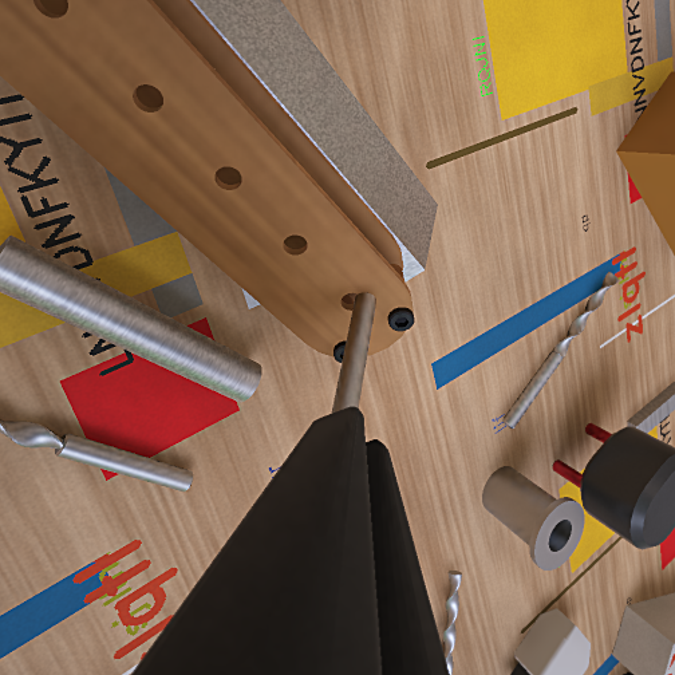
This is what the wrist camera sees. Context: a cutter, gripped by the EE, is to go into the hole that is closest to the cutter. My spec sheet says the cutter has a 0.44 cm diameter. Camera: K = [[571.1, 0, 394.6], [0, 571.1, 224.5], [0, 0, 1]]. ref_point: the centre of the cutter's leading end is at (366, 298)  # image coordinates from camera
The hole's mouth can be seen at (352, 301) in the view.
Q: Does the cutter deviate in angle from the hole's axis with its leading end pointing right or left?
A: right
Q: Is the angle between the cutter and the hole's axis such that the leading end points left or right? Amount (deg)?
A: right, 13°
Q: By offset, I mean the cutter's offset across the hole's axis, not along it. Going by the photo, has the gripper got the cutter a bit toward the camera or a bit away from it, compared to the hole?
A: A bit toward the camera, 1 mm.
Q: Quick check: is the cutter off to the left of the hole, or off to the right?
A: It's off to the right.
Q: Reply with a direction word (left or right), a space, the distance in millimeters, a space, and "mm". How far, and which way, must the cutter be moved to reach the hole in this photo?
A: left 3 mm
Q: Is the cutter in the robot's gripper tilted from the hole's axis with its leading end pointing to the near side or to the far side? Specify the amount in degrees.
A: near side, 8°
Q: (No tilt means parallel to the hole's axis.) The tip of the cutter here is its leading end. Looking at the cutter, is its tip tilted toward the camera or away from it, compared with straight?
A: toward
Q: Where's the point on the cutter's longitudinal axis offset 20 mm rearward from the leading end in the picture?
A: (350, 381)
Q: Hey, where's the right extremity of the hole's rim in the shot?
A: (363, 300)
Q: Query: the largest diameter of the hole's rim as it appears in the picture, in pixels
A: 22 px
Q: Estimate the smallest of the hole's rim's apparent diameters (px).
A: 17 px
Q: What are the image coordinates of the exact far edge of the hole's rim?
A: (353, 310)
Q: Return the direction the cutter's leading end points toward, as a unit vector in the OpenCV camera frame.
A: [0.10, -0.65, 0.75]
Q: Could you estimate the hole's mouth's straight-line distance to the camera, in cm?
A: 12.0 cm
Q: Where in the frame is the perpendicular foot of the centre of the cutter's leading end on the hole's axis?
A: (352, 303)
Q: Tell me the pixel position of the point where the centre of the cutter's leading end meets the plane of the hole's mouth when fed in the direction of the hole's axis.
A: (365, 296)
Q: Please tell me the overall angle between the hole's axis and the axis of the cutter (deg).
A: 15°
